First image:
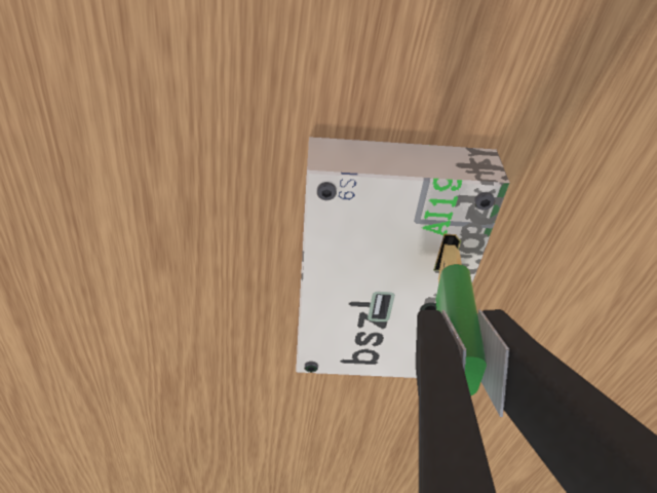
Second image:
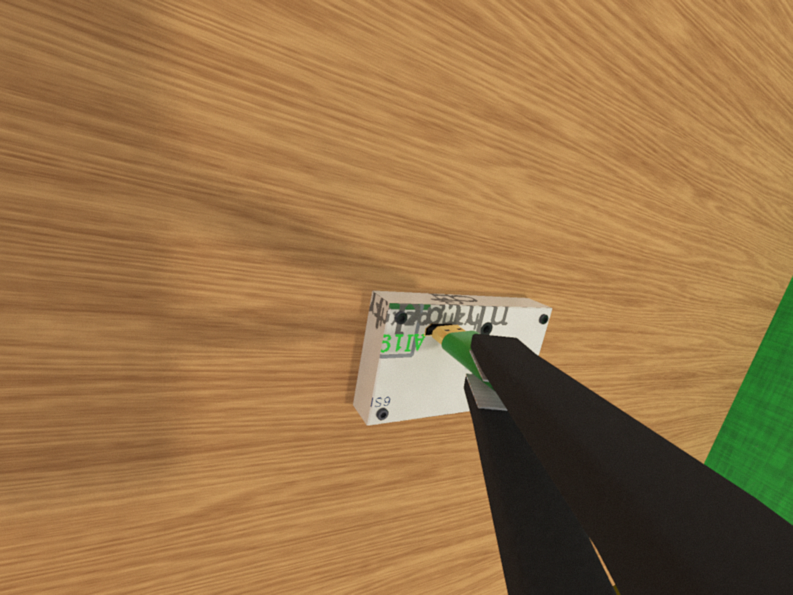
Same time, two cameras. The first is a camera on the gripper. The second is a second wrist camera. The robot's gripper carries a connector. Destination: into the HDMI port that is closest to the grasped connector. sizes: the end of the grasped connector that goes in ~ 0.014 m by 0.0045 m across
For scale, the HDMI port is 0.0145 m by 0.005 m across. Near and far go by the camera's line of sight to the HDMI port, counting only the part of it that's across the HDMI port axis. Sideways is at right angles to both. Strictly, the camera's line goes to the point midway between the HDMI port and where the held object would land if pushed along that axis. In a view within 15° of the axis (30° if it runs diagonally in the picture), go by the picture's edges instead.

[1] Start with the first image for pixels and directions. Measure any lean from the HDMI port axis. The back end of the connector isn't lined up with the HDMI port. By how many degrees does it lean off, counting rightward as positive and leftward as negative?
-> -3°

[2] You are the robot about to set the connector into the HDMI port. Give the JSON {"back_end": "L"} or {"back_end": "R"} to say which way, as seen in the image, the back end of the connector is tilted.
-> {"back_end": "L"}

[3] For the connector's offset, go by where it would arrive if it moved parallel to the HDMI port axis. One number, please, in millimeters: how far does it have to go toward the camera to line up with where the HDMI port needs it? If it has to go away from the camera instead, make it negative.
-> +1.7 mm

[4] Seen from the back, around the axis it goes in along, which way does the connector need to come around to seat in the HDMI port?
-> Clockwise
